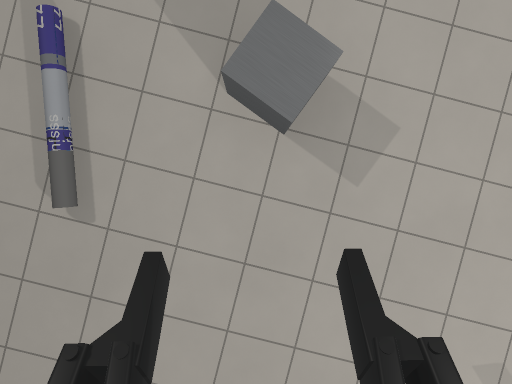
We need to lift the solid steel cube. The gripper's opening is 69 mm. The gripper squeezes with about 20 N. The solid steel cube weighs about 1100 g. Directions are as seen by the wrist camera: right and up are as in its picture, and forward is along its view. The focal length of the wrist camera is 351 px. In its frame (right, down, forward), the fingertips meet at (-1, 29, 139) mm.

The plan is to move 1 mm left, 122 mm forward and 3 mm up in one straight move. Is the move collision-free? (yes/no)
no

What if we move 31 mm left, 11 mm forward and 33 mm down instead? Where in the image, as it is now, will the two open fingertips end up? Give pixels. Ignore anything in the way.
(100, 337) and (262, 334)

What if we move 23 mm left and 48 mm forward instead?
(147, 246) and (276, 244)

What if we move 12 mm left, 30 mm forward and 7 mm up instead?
(157, 238) and (300, 235)

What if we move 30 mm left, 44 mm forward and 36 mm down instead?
(129, 317) and (262, 315)

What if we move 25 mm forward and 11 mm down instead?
(180, 277) and (326, 274)

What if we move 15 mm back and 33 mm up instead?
(155, 181) and (349, 179)

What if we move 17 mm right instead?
(209, 265) and (382, 262)

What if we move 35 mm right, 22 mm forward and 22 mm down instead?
(255, 303) and (405, 300)
